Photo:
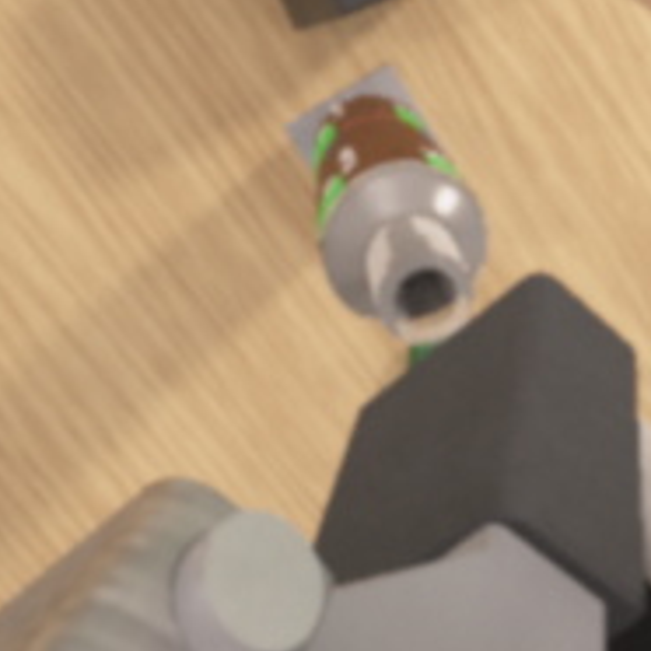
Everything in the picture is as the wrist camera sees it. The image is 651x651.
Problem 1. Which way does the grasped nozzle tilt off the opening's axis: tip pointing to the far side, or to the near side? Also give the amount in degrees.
Hard to tell from this view: somewhere between 3 degrees to the near side and 39 degrees to the far side. I'd look again from closer, or from another side.
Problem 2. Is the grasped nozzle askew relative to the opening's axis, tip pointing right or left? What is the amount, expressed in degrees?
Hard to tell from this view: probably between 41 degrees left and 1 degree right. A closer look or another angle would help.
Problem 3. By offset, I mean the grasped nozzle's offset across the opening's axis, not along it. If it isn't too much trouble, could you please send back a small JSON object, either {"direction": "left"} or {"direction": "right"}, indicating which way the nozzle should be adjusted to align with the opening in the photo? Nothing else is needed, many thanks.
{"direction": "left"}
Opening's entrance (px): [425, 298]
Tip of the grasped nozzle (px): [456, 329]
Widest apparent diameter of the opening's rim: 65 px
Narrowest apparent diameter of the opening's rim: 59 px
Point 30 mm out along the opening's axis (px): [462, 397]
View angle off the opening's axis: 20 degrees
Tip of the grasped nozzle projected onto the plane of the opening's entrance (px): [443, 299]
